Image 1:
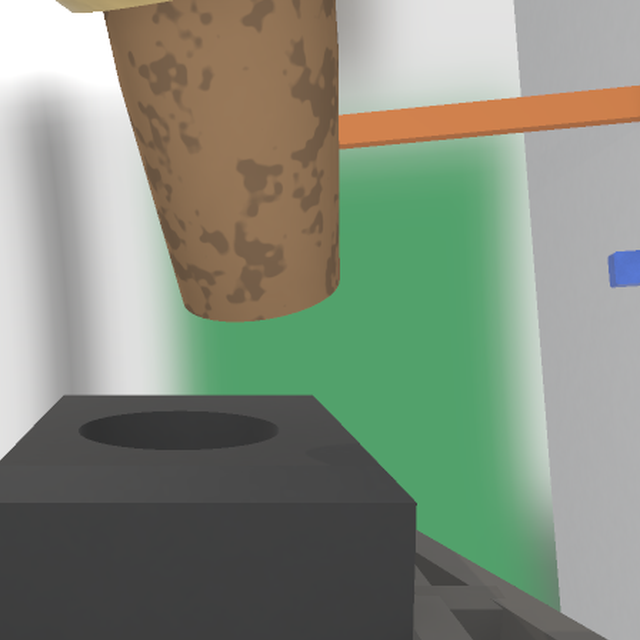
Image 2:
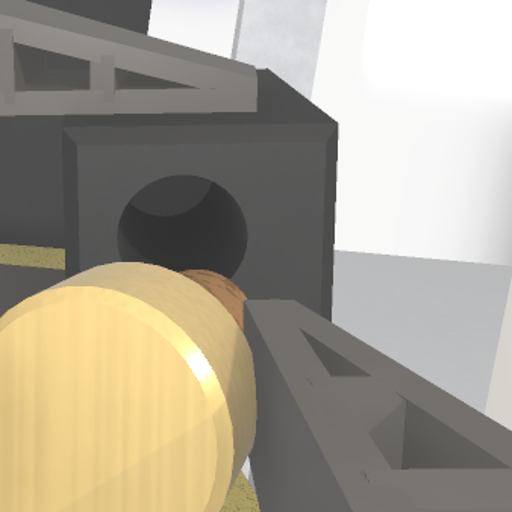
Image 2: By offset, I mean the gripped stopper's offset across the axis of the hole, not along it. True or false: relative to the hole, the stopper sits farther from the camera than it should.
True
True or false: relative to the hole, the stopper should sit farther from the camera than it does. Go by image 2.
False
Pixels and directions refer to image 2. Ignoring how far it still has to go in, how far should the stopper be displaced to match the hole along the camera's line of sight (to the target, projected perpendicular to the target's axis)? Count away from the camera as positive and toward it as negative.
-6.7 mm
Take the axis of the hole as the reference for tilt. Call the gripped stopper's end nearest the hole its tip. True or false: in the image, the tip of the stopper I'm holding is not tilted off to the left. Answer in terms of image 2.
True
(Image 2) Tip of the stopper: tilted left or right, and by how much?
Right by 17°
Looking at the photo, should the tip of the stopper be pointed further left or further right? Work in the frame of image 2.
It should be pointed further left.
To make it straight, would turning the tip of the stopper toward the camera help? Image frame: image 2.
Yes
